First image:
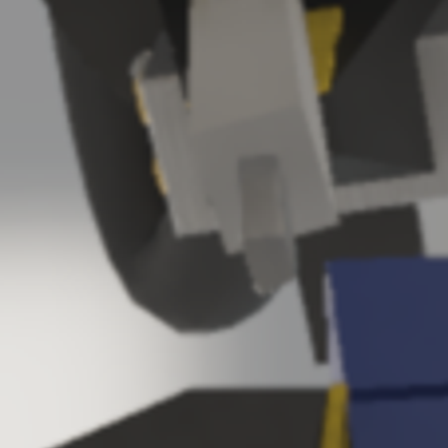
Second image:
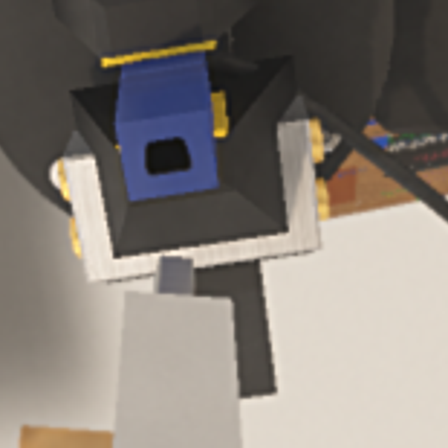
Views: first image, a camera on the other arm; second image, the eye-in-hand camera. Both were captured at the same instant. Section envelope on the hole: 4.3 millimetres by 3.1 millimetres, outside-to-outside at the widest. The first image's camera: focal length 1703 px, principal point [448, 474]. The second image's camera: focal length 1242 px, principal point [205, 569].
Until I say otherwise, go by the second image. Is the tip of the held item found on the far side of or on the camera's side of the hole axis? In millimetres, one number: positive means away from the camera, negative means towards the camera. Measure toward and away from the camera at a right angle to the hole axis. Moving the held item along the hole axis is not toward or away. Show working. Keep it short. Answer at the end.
The second image: leading end at [175, 269], hole at [167, 156]
The first image: leading end at [270, 262], hole at [397, 331]
Let g be the gap along the axis, d the offset away from the second image's camera, and s the offset to the right in the second image
s ≈ 0.9 mm
In the second image it looks 9.7 mm out along the axis: 0.33 g + 0.94 d - 0.01 s = 9.7
In the first image it looks 5.6 mm out along the axis: 0.45 g + 0.9 s = 5.6
Solving: g = 10.6 mm, d = 6.6 mm
So: 6.6
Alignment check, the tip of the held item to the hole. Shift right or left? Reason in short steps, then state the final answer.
Leading end at [175, 269], hole at [167, 156]
Gap along the axis ≈ 10.8 mm
Pushed straight in, it lands at [175, 222]
Its miss has a component of 9.1 px right
Scale that way ≈ 10.3 px/mm
Offset = 9.1 / 10.3 = 0.9 mm
So: Left
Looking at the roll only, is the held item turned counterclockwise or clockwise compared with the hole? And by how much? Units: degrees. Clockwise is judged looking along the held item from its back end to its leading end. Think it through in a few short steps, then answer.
Across its leading end, its midline runs from [154, 267] to [195, 270]
Matched to the hole, that would run from [154, 272] to [195, 266]
So it's rolled about 14° clockwise
So: Clockwise, 14°
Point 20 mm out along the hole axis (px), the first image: [368, 195]
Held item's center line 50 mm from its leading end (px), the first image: [252, 24]
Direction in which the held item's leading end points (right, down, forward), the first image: [0.12, 0.51, -0.85]
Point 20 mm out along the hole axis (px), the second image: [165, 241]
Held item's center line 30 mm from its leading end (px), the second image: [174, 444]
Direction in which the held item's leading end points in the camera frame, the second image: [-0.02, -0.61, 0.79]
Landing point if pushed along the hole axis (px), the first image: [276, 343]
